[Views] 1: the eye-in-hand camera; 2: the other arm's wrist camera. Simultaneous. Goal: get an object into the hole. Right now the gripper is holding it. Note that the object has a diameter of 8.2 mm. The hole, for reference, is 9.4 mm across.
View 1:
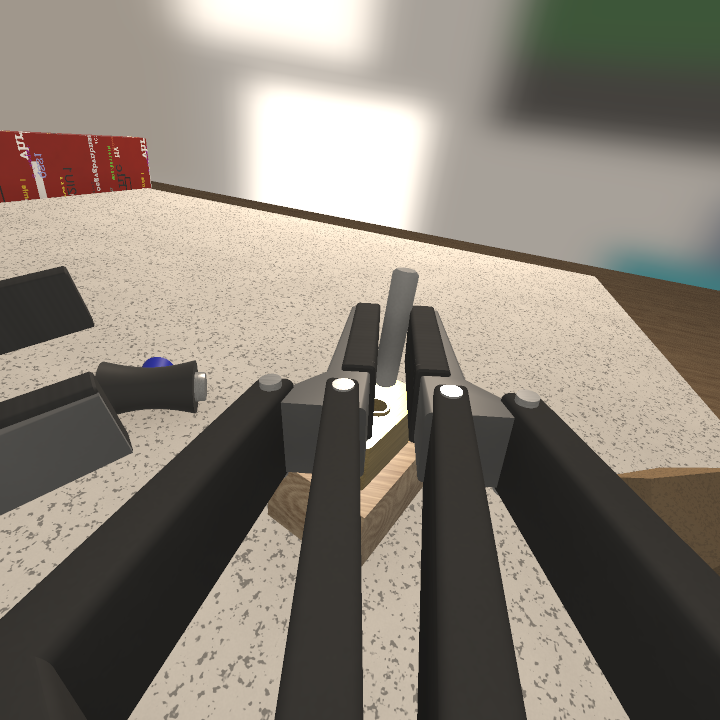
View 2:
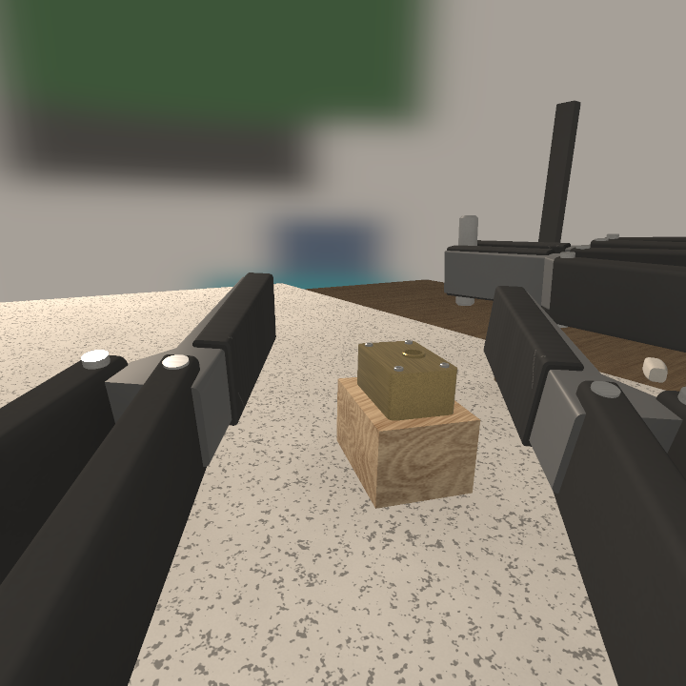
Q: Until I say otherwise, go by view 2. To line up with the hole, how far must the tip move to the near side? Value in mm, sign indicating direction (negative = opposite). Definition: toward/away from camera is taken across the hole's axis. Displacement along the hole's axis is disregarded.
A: -15.0
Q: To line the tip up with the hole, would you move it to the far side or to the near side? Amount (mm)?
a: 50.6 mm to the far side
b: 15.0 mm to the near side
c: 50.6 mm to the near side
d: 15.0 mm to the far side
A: d
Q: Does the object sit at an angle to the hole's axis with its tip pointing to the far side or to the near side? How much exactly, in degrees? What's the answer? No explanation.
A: Near side, 2.3°
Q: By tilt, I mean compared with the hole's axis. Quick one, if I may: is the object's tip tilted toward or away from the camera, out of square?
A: Toward
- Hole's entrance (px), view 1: (376, 405)
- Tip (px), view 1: (383, 383)
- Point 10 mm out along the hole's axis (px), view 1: (380, 386)
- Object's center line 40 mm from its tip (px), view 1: (406, 270)
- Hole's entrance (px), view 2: (413, 352)
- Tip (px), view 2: (464, 305)
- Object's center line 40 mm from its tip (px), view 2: (468, 215)
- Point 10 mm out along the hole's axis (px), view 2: (414, 333)
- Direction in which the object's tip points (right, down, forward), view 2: [0.01, 0.98, 0.22]
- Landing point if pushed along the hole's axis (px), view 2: (459, 364)
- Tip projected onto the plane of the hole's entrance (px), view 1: (371, 445)
